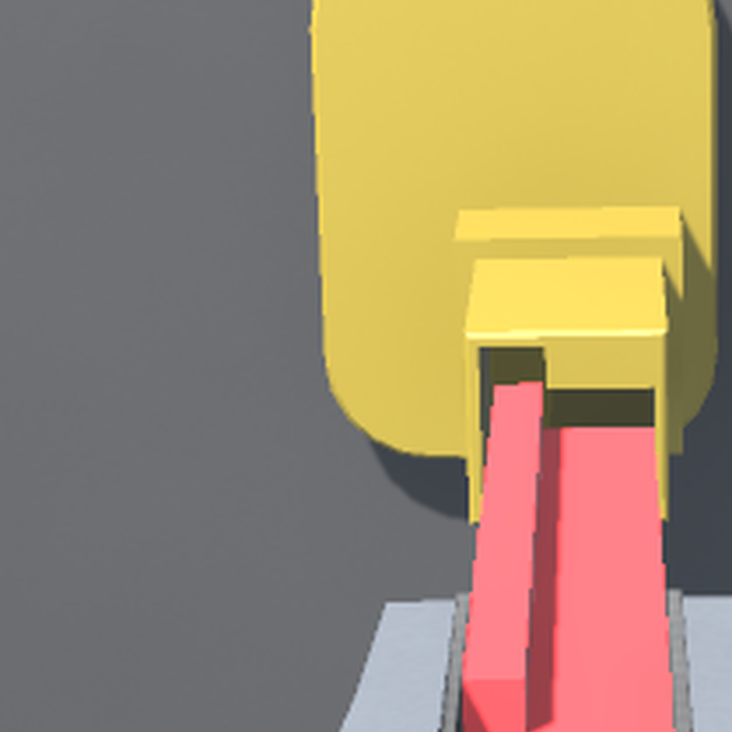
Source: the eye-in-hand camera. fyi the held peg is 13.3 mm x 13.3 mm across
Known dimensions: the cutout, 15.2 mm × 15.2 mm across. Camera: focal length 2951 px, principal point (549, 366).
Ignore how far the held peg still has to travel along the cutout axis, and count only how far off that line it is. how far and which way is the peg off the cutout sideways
1 mm right
